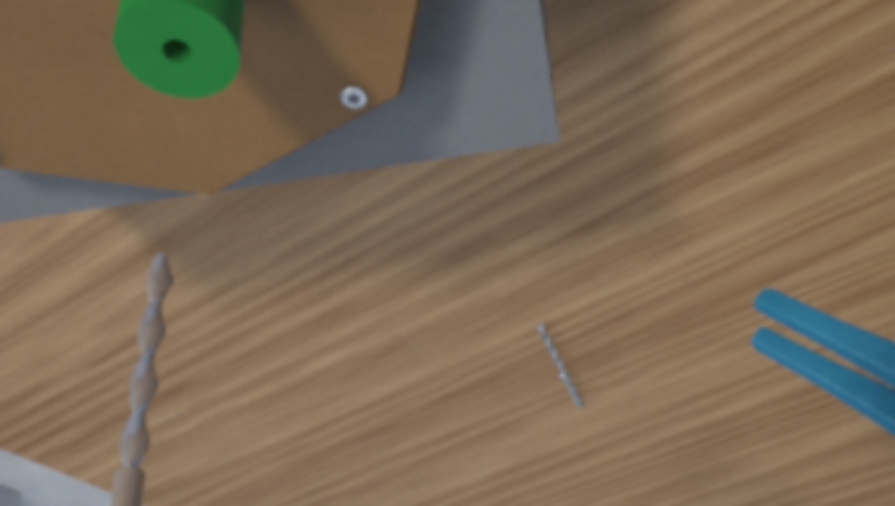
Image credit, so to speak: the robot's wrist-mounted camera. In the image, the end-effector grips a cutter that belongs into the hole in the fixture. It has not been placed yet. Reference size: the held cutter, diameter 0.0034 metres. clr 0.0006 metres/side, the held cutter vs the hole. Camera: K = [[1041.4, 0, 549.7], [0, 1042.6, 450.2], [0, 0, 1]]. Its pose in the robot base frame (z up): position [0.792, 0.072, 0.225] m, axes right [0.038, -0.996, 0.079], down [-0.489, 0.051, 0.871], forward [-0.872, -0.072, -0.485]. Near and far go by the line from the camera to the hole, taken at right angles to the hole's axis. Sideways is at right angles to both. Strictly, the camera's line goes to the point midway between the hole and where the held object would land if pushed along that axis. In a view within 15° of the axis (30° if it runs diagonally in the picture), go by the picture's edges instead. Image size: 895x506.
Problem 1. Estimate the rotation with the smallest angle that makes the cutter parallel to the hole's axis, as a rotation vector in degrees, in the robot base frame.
[0, -2, 0]

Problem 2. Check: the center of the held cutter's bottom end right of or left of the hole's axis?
right

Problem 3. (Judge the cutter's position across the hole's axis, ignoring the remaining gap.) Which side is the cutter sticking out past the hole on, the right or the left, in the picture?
right

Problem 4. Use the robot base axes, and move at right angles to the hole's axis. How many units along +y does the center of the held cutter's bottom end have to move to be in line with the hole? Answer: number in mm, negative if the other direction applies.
2

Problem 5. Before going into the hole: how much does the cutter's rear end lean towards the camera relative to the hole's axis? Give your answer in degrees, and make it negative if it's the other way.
2

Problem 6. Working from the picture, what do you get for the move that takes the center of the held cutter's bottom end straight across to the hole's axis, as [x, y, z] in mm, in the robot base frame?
[0.0, 1.9, 0.0]
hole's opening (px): [177, 51]
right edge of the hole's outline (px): [192, 55]
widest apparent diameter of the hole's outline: 32 px
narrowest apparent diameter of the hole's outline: 22 px
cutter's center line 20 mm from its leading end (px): [144, 382]
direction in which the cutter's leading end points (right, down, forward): [-0.08, -0.85, 0.52]
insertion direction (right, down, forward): [-0.08, -0.87, 0.48]
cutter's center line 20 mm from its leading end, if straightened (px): [147, 386]
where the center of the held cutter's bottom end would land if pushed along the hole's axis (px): [190, 51]
